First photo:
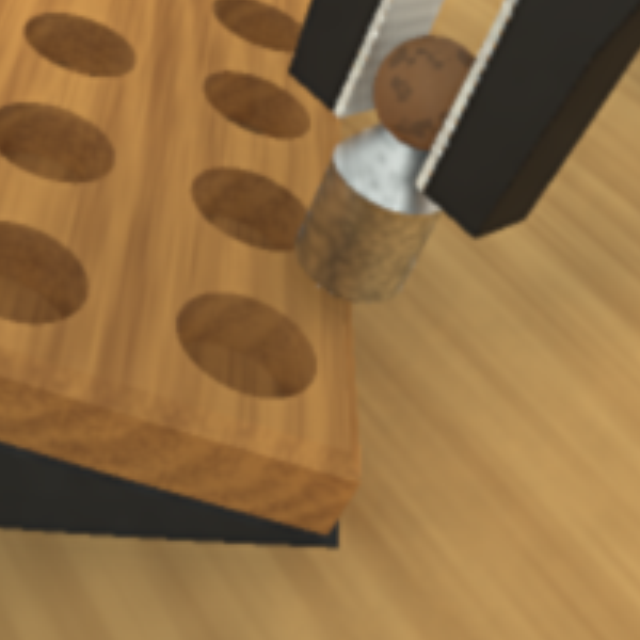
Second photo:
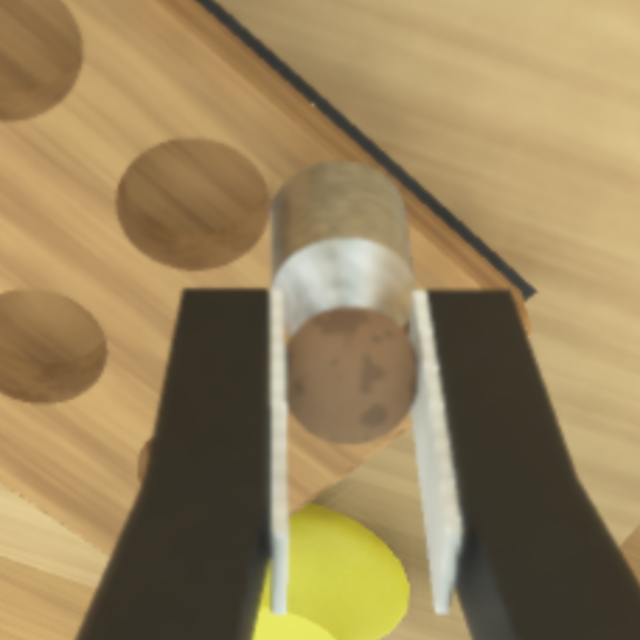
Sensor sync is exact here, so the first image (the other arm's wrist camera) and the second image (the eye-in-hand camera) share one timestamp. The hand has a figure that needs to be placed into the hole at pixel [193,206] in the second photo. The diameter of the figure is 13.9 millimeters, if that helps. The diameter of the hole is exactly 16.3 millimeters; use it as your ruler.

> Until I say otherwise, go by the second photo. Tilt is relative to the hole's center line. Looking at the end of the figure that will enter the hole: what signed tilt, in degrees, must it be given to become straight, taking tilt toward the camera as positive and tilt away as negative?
-4°
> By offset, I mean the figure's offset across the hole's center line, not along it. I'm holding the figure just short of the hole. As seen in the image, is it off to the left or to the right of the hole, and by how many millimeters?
To the right, 15.0 mm
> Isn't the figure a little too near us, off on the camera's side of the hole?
Yes
